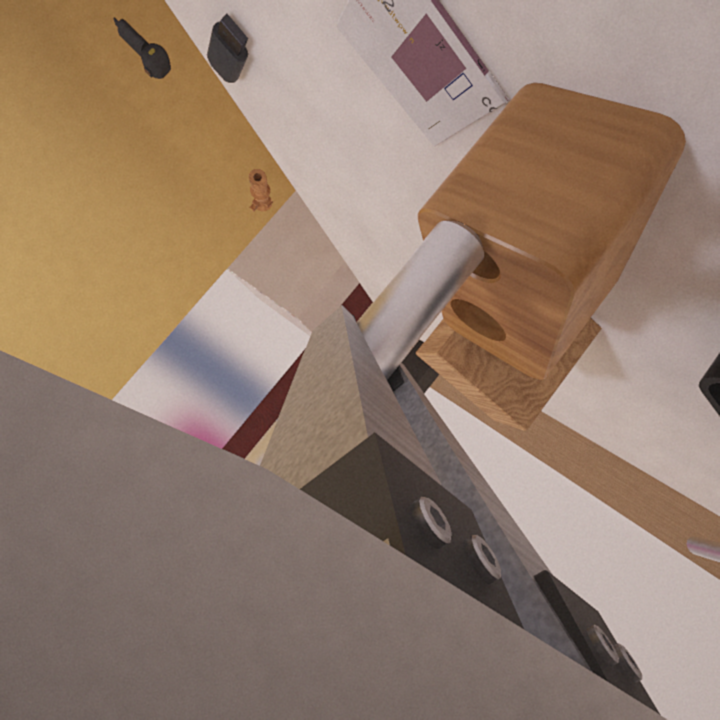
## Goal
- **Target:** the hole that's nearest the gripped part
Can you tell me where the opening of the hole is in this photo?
[471, 260]

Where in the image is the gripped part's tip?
[464, 236]

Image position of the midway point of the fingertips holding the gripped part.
[359, 346]

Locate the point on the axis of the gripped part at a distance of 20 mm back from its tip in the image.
[416, 295]

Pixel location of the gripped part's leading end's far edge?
[458, 244]

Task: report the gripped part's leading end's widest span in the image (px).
41

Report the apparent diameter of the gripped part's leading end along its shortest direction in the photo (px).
20

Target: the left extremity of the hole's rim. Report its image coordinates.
[448, 242]

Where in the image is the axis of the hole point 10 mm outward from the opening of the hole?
[450, 288]

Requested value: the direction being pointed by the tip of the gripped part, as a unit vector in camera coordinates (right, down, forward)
[0.63, -0.77, 0.11]

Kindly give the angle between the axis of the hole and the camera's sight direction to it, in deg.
65

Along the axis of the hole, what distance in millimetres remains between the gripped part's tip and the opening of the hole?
0.2 mm

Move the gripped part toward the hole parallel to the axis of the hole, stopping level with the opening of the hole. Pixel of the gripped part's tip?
[464, 236]

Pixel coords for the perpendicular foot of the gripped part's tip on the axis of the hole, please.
[471, 261]

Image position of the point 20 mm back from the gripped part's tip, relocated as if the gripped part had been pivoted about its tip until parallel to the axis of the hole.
[416, 295]

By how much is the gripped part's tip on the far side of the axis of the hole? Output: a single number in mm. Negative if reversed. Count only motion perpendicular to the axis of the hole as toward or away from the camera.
-8.7

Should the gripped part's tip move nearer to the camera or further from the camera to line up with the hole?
further

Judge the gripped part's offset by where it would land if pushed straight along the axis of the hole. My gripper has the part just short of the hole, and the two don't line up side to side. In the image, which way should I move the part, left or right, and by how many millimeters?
Right, 5.6 mm

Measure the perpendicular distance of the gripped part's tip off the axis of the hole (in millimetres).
10.4
